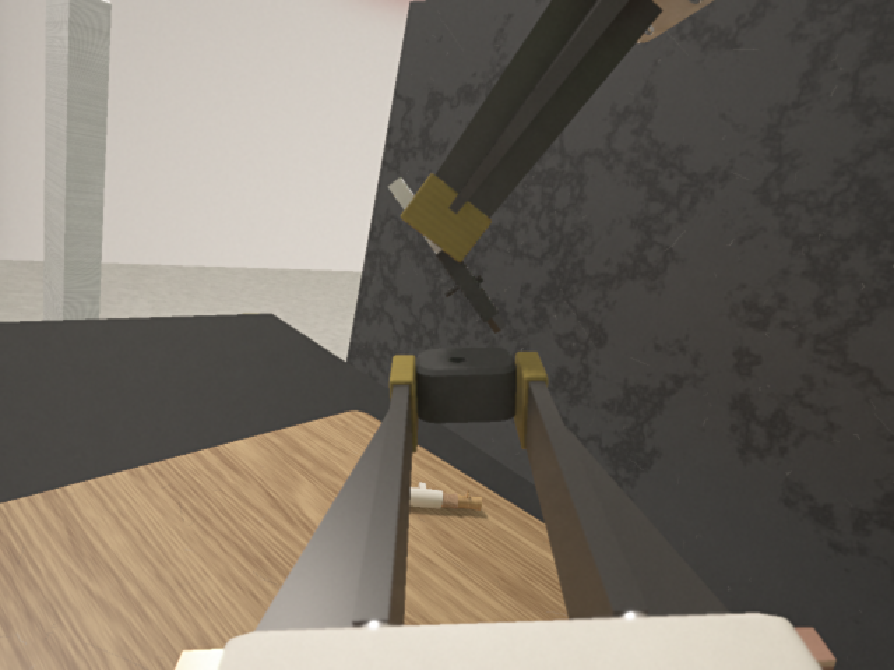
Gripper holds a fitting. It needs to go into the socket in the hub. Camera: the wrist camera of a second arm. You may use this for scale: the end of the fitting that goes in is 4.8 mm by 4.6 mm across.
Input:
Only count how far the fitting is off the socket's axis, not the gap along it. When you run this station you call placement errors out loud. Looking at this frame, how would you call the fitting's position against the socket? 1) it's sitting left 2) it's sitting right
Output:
2
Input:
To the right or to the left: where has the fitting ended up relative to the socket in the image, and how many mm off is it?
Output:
To the right, 13.8 mm
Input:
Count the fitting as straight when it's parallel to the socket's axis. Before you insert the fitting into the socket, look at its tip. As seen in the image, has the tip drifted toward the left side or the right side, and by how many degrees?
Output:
The right side, 35 degrees
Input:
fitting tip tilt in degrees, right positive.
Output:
35
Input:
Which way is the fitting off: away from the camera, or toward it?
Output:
away
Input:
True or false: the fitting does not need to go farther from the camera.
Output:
True
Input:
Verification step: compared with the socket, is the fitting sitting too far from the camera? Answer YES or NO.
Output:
YES
